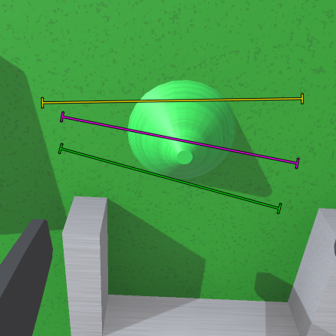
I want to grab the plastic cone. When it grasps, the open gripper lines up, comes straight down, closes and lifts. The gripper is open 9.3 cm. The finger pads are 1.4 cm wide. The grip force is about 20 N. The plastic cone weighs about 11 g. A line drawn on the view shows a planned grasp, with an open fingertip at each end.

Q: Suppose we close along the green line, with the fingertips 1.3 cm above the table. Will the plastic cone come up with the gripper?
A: No
